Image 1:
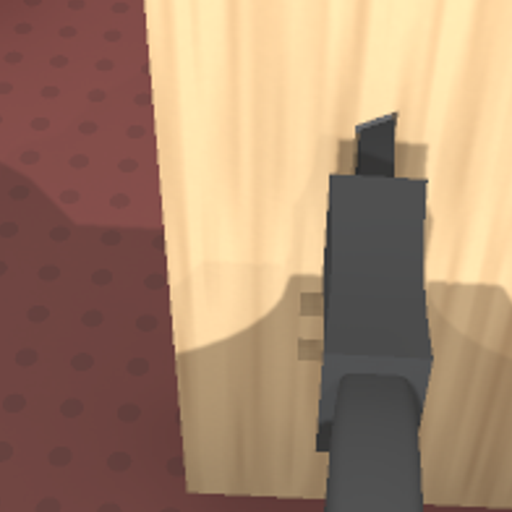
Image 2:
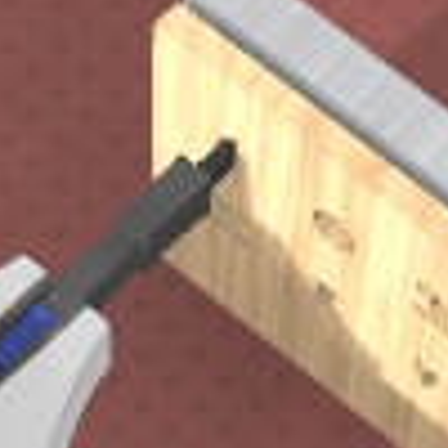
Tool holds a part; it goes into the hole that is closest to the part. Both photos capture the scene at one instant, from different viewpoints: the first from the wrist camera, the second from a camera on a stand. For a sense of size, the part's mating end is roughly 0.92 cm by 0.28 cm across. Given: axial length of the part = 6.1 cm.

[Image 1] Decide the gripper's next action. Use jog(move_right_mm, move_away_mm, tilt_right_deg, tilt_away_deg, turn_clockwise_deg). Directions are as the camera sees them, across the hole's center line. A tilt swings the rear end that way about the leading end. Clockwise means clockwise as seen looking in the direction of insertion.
jog(0.0, 0.0, 0, 0, 0)

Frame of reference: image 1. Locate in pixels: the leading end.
[373, 155]

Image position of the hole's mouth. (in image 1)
[373, 154]

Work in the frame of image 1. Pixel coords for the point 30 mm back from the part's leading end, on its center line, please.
[370, 442]

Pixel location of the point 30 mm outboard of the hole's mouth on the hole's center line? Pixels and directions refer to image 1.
[370, 441]

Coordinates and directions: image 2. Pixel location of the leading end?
[229, 150]

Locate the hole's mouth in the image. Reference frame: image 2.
[229, 150]

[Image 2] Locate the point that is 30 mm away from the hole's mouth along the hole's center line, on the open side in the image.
[118, 256]

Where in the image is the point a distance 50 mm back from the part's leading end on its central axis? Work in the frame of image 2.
[42, 330]

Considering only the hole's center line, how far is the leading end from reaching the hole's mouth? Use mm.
0.2 mm

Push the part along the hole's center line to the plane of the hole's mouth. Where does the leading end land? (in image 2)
[229, 150]

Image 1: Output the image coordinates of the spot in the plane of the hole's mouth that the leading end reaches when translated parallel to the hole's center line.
[373, 154]
